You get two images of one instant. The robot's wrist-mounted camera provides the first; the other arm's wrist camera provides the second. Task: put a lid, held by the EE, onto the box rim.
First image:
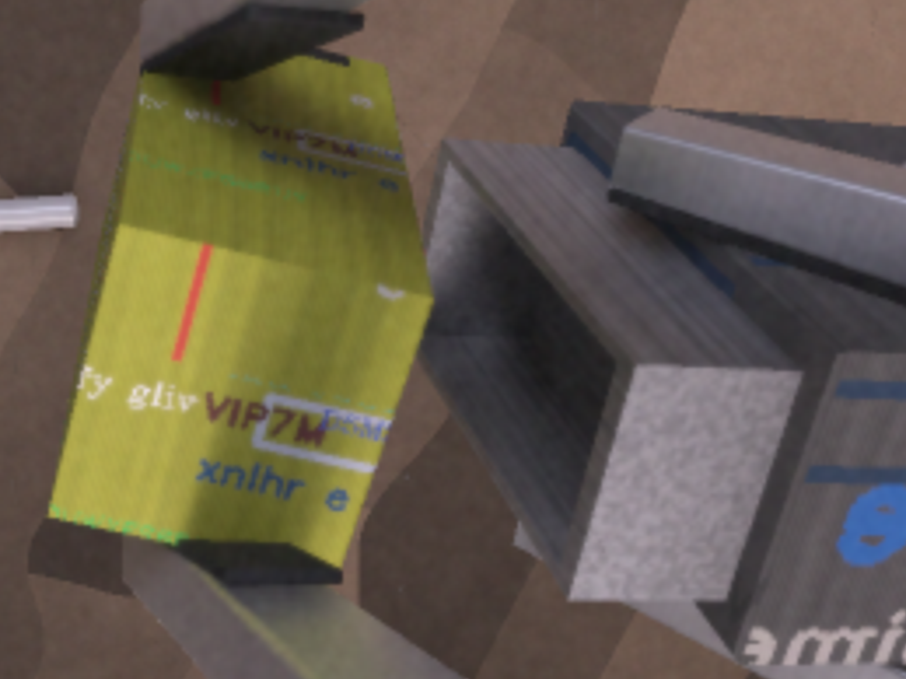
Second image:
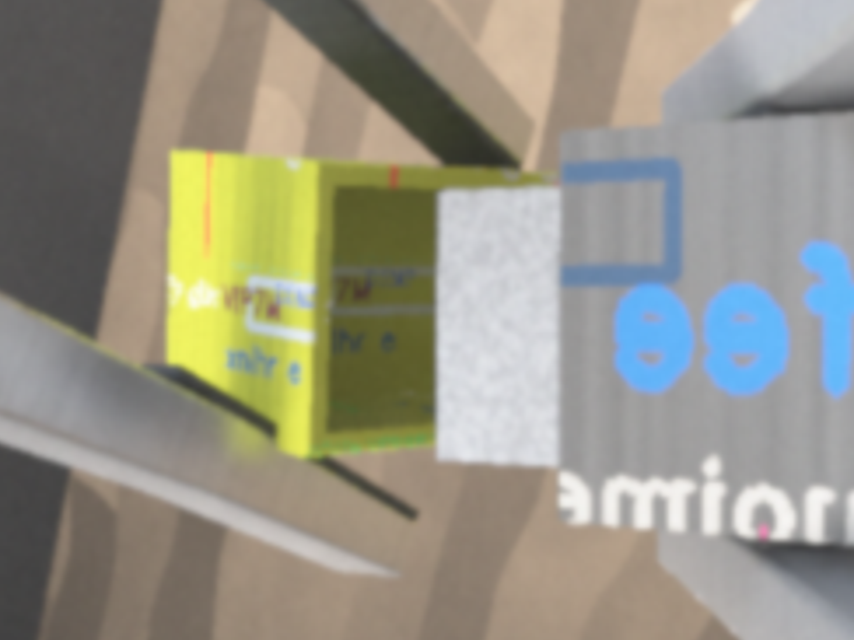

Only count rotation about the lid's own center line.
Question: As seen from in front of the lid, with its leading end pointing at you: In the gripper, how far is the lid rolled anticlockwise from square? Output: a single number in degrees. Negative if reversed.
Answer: +27
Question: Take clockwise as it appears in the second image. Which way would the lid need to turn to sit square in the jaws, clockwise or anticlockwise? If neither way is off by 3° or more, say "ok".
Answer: Clockwise
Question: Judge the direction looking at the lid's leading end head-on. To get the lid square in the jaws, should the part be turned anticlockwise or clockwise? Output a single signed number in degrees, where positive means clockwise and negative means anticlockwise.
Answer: +27
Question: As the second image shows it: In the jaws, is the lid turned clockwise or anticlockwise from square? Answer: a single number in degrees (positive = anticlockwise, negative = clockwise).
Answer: +27
